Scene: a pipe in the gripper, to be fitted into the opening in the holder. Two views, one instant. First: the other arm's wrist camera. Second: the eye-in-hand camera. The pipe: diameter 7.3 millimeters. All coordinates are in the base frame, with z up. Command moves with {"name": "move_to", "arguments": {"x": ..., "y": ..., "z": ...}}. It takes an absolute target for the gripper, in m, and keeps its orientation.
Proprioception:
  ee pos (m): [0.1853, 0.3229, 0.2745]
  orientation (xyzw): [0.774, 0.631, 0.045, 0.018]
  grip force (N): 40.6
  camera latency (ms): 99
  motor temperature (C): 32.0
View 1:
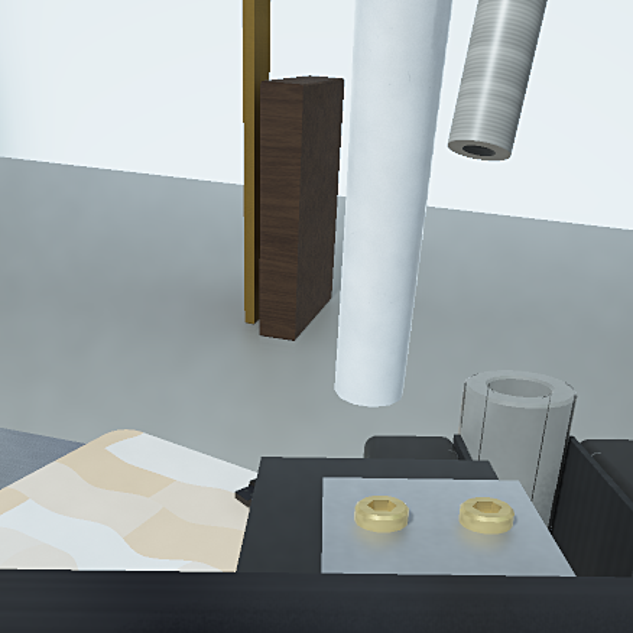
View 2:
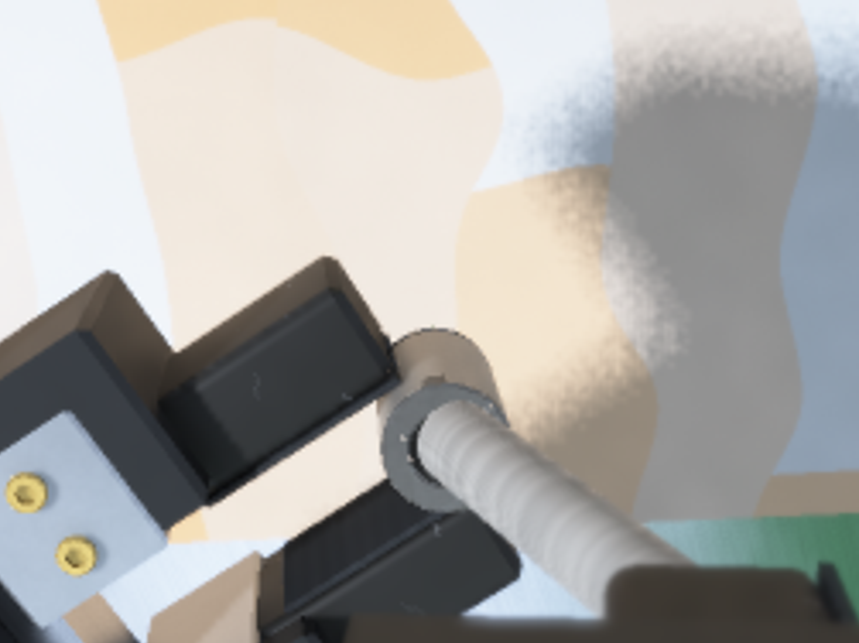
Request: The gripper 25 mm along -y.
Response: {"name": "move_to", "arguments": {"x": 0.1853, "y": 0.2979, "z": 0.2745}}
